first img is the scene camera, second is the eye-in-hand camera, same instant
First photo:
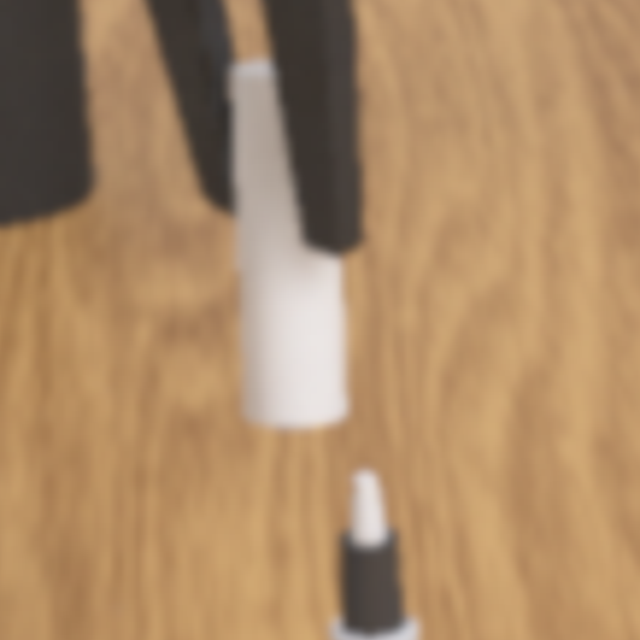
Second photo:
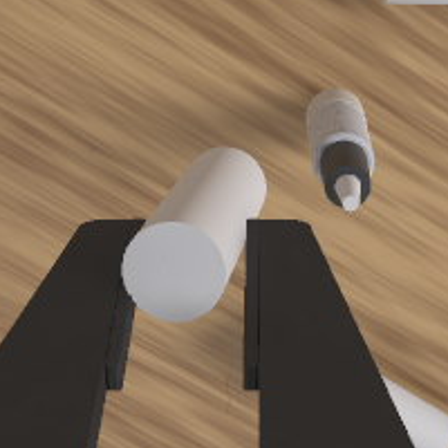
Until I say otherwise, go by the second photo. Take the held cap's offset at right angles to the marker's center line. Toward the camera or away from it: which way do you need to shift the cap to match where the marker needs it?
Away
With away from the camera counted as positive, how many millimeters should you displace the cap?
4.7 mm
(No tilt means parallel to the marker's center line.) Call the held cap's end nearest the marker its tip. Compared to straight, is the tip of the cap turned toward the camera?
No
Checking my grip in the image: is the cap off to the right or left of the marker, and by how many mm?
Left, 20.4 mm
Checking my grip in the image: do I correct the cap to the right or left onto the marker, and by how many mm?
Right, 20.4 mm
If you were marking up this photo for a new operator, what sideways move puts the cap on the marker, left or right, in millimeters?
Right, 20.4 mm
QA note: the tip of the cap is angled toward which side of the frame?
Right
